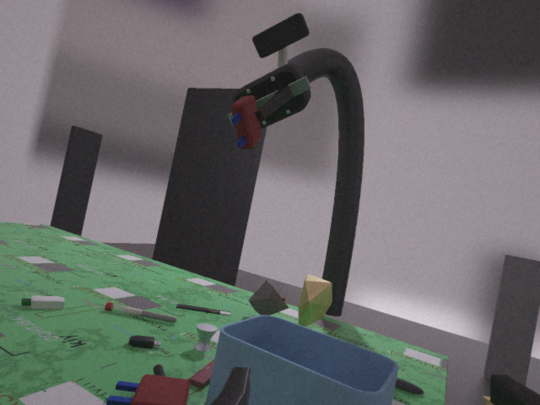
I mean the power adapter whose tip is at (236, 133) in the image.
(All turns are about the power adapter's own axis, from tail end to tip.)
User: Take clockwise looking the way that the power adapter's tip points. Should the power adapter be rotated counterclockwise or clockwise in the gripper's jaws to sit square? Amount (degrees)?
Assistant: clockwise, 16.7 degrees
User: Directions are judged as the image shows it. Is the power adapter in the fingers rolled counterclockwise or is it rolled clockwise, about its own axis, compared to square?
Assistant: clockwise
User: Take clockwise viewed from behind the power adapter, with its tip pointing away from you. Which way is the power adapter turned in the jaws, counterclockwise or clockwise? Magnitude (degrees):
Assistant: counterclockwise, 16.7 degrees
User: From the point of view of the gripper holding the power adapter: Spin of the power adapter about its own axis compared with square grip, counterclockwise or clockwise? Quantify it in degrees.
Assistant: counterclockwise, 16.7 degrees
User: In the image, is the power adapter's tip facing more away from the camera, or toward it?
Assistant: toward
